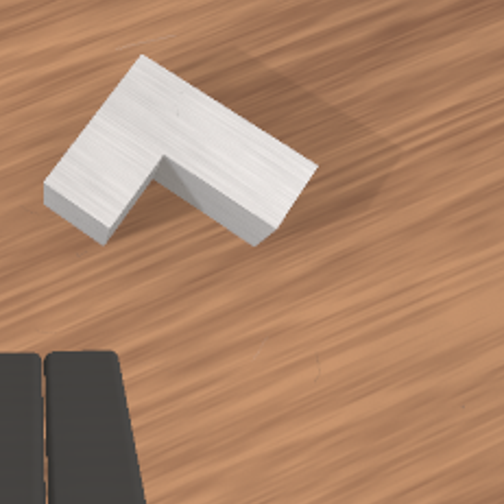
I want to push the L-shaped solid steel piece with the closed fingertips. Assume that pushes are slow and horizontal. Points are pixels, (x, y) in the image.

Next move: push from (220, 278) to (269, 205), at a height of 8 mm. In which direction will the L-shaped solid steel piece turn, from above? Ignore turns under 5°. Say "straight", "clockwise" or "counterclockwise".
counterclockwise
